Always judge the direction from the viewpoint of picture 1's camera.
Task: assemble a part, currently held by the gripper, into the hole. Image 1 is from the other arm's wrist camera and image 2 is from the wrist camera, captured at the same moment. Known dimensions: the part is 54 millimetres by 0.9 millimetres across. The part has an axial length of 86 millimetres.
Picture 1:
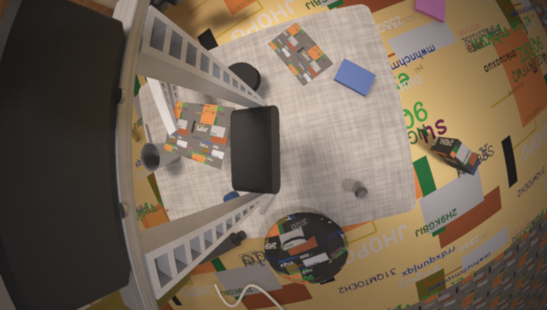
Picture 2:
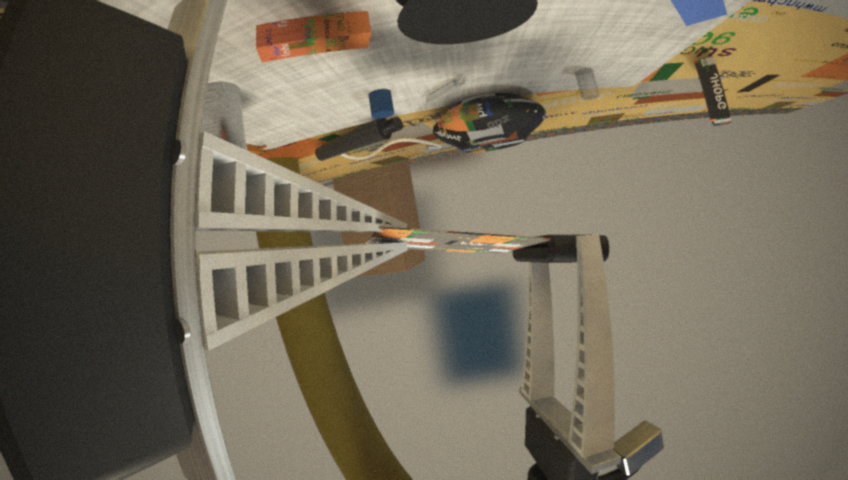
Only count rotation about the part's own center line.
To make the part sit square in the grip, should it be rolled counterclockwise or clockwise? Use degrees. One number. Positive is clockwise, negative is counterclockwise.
-10

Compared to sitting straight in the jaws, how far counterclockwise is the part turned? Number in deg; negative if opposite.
-10
